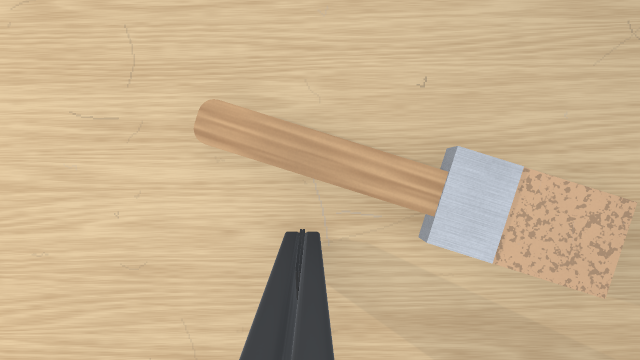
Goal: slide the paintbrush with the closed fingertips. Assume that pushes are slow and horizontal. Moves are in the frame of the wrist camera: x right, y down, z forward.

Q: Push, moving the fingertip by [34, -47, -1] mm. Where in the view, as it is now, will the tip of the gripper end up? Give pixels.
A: [387, 130]

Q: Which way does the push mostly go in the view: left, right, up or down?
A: up

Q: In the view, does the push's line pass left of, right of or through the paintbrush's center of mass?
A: Left of it

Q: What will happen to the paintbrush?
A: It slides, and turns clockwise by about 25° (seen from above).
